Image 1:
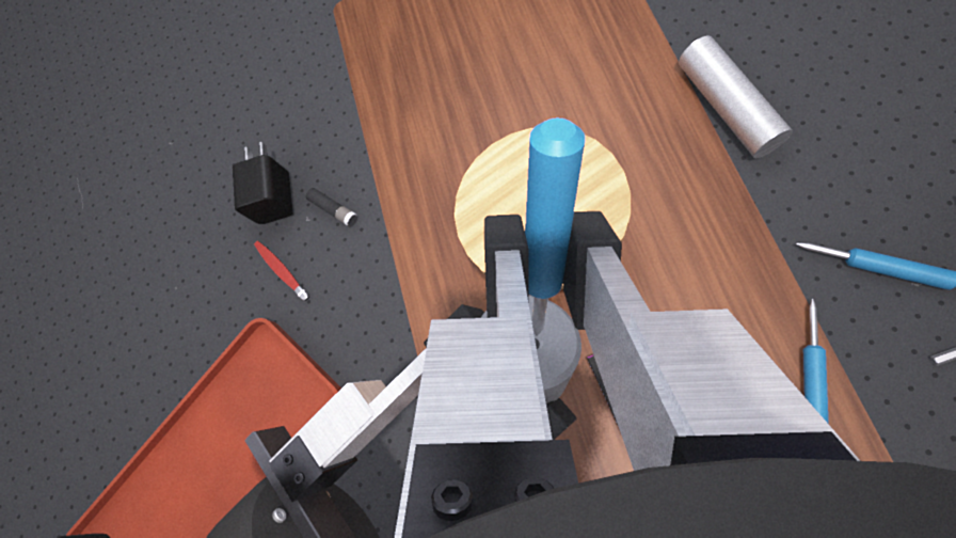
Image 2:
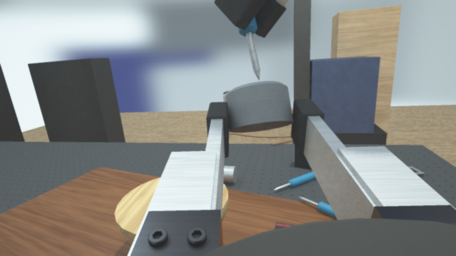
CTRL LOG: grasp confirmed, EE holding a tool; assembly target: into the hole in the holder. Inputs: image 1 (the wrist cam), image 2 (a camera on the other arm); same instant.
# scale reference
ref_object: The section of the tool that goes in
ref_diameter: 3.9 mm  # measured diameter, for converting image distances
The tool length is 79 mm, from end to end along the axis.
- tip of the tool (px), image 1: x=536, y=335
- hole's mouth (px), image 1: x=533, y=342
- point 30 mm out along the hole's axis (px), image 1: x=549, y=292
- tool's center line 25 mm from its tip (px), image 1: x=541, y=290
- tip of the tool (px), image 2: x=259, y=80
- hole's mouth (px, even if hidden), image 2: x=259, y=90
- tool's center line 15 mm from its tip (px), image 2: x=253, y=54
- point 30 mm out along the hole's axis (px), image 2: x=252, y=39
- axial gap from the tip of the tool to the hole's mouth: 5.7 mm
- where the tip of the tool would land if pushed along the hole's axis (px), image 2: x=260, y=89
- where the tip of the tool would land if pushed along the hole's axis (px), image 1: x=534, y=343

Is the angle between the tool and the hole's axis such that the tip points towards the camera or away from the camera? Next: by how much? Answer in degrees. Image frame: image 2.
4.5° away

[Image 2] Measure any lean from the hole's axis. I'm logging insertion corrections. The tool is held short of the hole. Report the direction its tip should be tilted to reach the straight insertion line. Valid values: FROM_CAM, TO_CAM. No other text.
TO_CAM

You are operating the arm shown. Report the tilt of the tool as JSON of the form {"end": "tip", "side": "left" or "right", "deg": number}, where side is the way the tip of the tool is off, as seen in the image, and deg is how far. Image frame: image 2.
{"end": "tip", "side": "right", "deg": 4.1}

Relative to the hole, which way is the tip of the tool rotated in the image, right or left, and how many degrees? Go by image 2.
Right, 4.1 degrees

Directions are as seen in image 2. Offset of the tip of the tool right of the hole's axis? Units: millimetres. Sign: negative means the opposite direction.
+0.5

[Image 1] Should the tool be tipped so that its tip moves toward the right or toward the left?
Its tip should move toward the left.

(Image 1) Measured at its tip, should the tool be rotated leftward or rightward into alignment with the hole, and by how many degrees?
Leftward, 6.0°
